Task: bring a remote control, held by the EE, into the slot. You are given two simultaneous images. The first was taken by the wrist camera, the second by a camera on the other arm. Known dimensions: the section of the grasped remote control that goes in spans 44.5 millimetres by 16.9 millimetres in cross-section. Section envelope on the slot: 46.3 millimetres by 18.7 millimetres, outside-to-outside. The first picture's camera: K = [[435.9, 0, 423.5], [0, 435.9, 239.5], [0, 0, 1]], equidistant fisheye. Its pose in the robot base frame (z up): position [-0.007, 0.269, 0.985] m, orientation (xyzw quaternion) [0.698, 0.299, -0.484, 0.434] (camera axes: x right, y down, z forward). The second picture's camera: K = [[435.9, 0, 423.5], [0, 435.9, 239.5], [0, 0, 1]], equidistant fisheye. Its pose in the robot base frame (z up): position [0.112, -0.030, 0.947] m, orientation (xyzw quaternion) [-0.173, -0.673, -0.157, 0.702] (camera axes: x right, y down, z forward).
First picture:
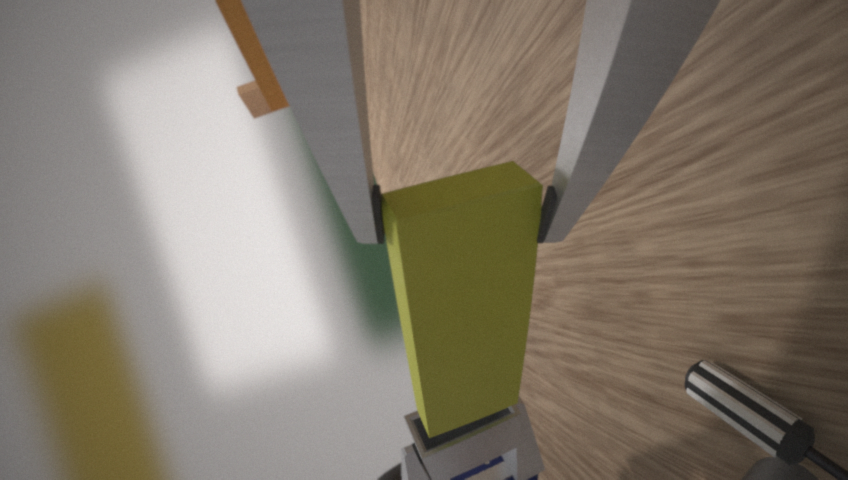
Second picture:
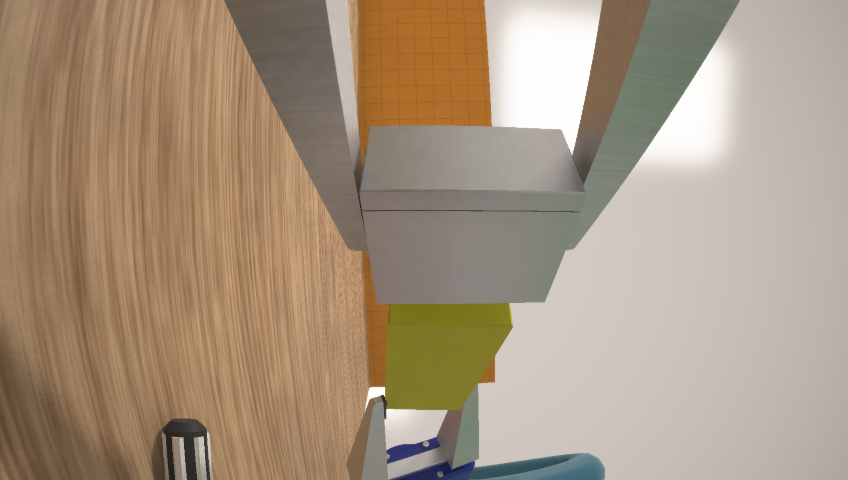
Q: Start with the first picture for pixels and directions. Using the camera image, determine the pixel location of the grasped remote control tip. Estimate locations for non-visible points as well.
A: (467, 407)

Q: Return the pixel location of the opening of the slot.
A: (461, 415)

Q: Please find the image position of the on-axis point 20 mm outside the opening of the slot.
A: (458, 398)

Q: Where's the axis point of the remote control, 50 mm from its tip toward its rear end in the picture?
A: (466, 341)

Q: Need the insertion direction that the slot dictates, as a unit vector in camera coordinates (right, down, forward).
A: [0.15, 0.73, 0.66]

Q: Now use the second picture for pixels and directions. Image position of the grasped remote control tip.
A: (451, 304)

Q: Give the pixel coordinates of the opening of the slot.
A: (460, 270)

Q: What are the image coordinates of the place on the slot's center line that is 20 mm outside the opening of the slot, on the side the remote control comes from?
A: (456, 302)

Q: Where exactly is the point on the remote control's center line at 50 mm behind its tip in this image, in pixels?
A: (435, 355)

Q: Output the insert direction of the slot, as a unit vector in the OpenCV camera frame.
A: [0.00, -0.64, -0.76]

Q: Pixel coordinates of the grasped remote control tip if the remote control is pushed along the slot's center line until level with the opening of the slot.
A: (453, 280)

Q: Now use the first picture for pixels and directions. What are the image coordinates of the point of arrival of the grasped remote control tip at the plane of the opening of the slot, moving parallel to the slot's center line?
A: (469, 420)

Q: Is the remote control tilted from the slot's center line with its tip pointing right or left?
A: left

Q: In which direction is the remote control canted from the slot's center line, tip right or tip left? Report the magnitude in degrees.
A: left, 4.0 degrees

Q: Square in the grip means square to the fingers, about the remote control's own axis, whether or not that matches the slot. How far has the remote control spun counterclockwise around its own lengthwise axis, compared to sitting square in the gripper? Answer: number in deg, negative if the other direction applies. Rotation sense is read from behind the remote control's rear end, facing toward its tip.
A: +20.0

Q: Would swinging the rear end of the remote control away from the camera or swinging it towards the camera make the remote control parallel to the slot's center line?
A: towards

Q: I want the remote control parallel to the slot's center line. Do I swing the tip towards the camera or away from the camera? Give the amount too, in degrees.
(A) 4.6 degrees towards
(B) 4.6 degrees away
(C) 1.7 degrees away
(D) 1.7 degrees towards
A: B

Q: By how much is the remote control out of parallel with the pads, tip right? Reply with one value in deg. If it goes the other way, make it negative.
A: +4.7

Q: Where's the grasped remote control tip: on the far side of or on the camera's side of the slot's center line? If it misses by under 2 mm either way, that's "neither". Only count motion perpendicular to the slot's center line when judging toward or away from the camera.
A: camera's side

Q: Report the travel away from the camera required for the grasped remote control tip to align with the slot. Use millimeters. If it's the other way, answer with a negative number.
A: +3.1

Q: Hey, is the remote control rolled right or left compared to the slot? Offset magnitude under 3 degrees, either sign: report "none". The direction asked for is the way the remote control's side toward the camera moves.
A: none

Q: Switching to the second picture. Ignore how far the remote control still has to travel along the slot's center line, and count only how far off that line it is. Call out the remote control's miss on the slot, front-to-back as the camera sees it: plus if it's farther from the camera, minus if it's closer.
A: -4.2 mm

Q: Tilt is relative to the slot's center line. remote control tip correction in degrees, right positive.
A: -5.6
